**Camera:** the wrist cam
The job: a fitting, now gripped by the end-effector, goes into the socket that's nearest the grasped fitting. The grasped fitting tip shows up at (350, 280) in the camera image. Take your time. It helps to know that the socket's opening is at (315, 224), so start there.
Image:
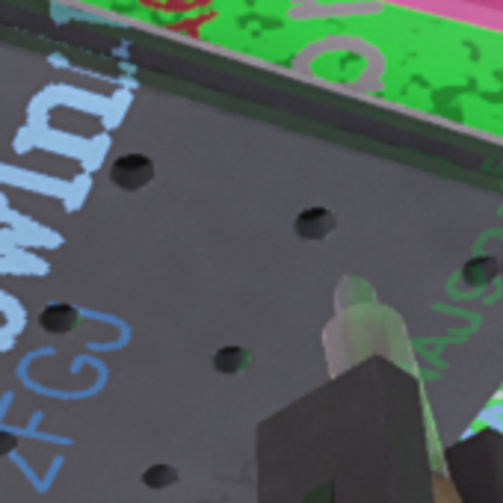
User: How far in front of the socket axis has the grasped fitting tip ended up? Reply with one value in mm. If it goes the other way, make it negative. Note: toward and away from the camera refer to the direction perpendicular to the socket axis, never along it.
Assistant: 1.6

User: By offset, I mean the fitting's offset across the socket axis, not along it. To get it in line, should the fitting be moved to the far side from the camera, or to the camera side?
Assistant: To the far side from the camera, 1.6 mm.
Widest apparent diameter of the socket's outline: 43 px
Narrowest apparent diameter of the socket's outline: 32 px
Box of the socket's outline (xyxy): [294, 208, 336, 240]
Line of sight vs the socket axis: 41.7 deg
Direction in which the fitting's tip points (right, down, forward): [-0.09, -0.58, 0.81]
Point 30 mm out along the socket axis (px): (364, 431)
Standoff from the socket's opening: 11.5 mm
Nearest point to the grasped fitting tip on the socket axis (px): (331, 295)
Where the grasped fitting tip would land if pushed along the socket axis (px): (332, 209)
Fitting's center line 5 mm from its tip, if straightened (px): (358, 313)
